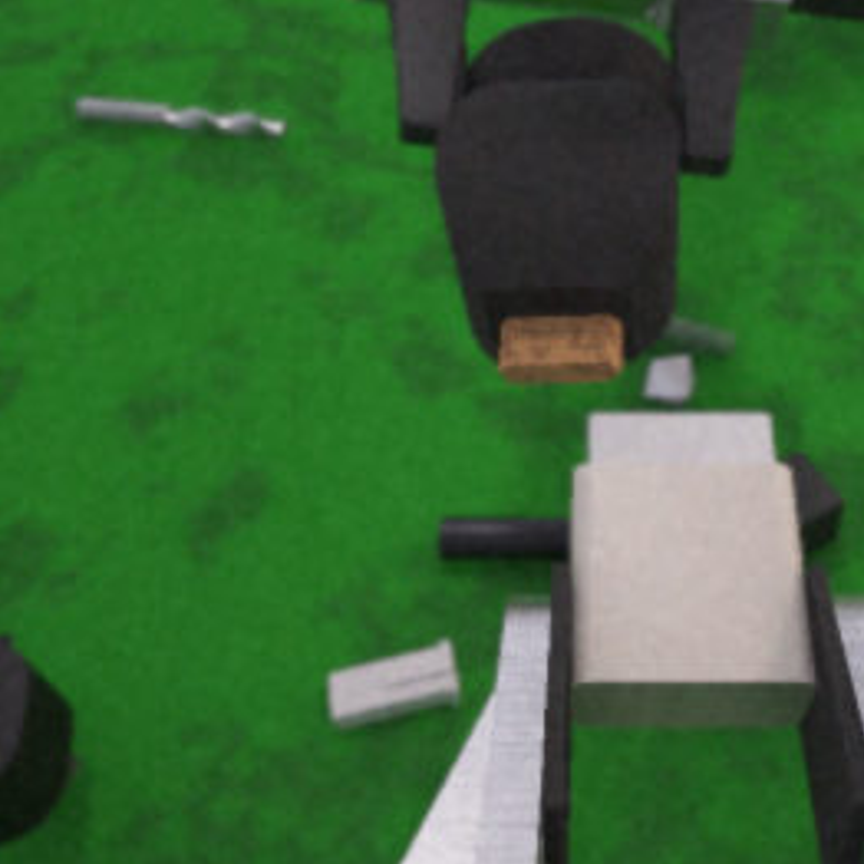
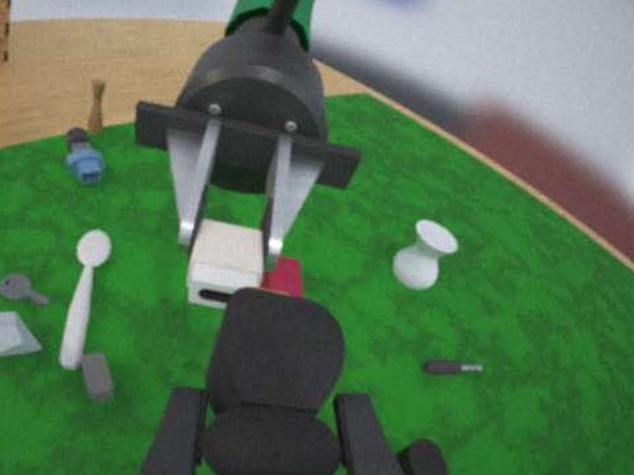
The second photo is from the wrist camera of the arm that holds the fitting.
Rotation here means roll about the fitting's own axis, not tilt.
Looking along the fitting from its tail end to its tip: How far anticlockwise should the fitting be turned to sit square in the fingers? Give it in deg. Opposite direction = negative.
11
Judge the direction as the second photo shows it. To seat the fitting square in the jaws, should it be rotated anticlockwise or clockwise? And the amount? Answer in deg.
11 deg anticlockwise
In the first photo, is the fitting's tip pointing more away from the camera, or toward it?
toward
